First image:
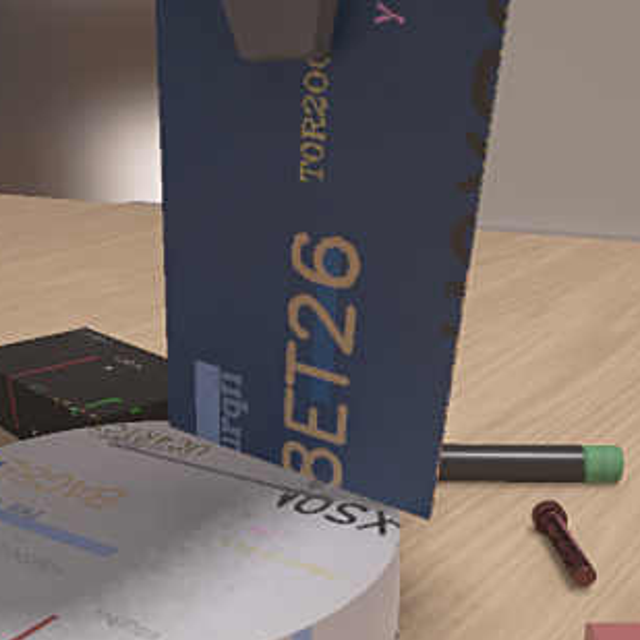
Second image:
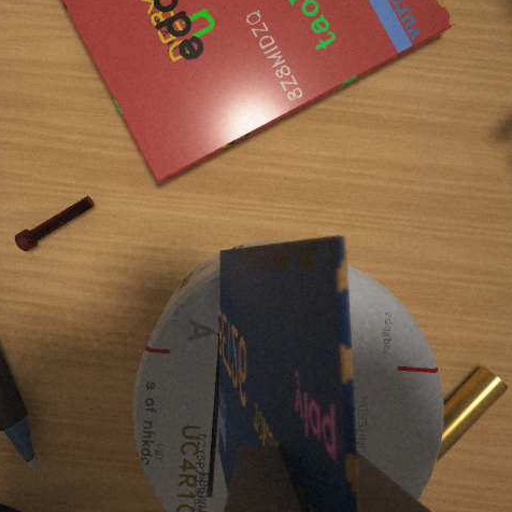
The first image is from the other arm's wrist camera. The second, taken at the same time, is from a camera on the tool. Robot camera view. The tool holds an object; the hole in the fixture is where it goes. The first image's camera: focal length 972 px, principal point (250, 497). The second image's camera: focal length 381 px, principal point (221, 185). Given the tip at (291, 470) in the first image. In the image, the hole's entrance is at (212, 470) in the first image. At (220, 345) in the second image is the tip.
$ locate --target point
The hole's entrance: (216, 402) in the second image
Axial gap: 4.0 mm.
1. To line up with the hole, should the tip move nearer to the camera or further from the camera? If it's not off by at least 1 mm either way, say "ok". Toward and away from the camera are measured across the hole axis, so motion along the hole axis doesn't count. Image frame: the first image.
Further
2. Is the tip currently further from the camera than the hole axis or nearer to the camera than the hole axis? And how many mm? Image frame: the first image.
11.1 mm nearer
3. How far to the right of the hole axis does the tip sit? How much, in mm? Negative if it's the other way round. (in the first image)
14.5
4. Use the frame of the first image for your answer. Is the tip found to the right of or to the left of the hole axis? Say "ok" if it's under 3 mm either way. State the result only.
Right
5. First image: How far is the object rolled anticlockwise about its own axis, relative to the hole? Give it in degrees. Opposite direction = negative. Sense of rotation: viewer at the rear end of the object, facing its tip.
3
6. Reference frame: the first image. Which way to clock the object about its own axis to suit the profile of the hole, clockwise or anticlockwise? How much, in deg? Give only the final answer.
3° clockwise
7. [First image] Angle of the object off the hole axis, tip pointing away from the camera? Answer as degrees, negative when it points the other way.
10
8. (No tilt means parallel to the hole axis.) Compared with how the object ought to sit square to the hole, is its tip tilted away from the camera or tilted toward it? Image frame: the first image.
Away from the camera
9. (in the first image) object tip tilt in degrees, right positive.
-3
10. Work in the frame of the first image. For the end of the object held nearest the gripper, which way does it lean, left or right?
right
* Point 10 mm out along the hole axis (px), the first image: (209, 420)
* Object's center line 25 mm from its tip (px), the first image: (298, 342)
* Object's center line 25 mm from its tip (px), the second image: (233, 371)
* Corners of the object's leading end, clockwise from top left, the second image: (220, 255), (223, 255), (221, 443), (218, 443)
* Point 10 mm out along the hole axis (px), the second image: (216, 422)
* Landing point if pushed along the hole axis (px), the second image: (220, 340)
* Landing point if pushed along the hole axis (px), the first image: (292, 490)
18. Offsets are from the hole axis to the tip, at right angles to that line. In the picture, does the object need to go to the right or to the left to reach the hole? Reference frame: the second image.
It needs to go to the left.
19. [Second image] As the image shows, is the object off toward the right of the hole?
Yes
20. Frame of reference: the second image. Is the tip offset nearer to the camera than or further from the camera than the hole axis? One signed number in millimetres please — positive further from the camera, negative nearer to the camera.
-18.3
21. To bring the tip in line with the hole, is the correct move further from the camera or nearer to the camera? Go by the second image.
Further
